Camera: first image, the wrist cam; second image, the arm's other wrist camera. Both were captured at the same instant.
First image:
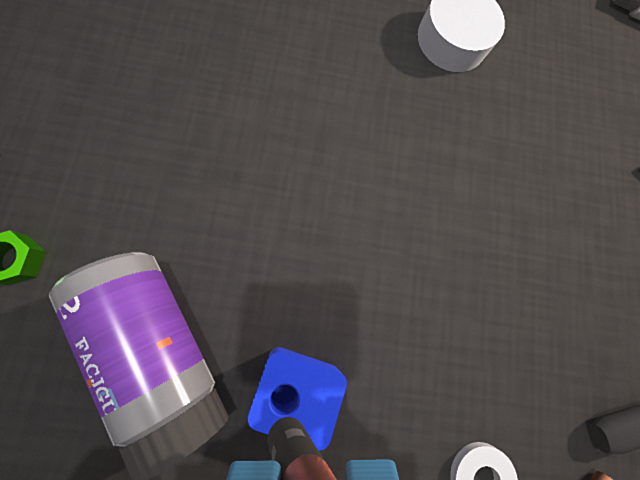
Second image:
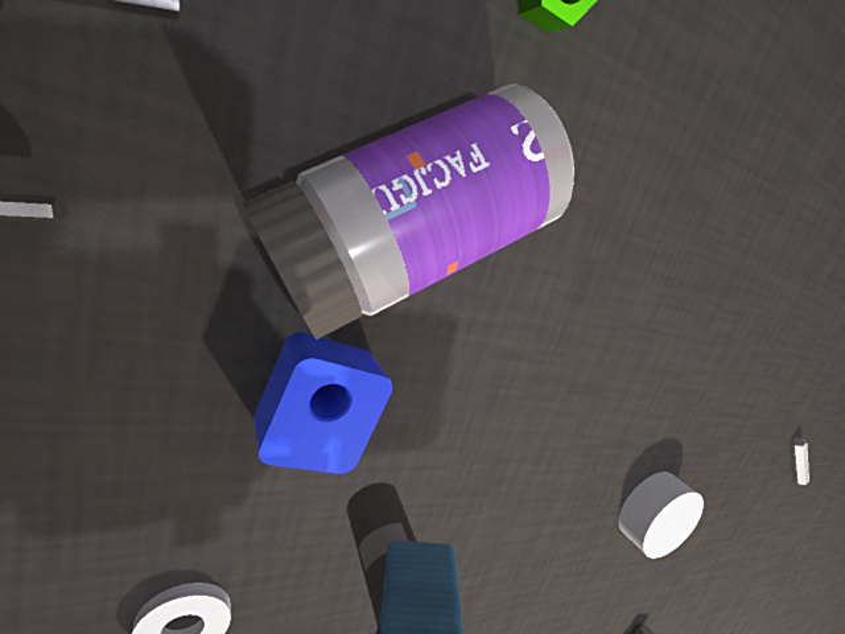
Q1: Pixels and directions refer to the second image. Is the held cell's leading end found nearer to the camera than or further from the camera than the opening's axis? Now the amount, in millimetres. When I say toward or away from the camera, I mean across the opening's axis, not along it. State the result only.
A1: 0.0 mm
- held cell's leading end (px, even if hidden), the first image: (286, 436)
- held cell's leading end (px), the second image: (371, 500)
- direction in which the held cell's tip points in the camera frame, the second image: [-0.36, -0.48, 0.80]
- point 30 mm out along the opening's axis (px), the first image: (285, 427)
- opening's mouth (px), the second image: (330, 402)
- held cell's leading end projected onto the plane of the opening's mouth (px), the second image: (330, 402)
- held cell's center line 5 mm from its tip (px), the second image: (378, 521)
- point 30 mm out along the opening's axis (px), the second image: (360, 474)
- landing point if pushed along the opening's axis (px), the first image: (284, 400)

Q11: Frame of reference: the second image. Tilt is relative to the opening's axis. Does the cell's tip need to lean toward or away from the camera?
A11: It needs to lean away from the camera.

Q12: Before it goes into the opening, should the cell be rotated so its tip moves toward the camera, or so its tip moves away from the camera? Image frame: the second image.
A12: It should be rotated so its tip moves away from the camera.
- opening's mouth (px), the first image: (284, 400)
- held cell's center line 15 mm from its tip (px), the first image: (297, 461)
